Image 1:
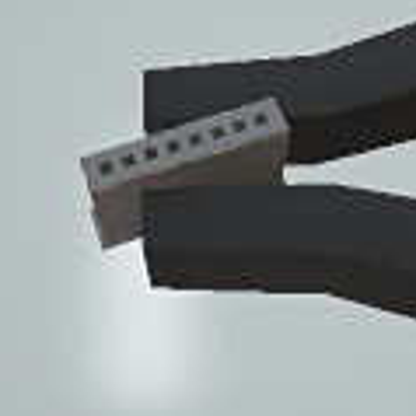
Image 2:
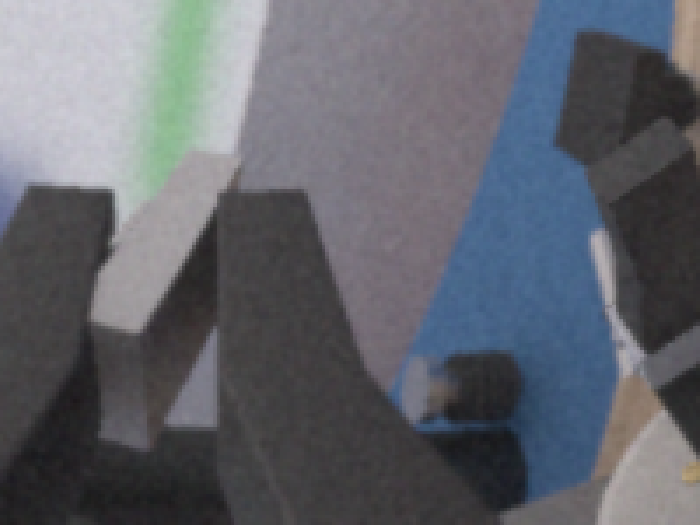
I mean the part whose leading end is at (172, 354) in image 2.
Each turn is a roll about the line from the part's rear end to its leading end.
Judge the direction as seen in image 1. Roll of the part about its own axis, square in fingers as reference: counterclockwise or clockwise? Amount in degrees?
Counterclockwise, 18 degrees
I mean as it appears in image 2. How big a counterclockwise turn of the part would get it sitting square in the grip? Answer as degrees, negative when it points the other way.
18
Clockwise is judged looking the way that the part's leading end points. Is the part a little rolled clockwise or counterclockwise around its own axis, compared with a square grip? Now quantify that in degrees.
Clockwise, 18 degrees
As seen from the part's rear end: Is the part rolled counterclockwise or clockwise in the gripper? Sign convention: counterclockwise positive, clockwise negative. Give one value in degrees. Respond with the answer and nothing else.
-18
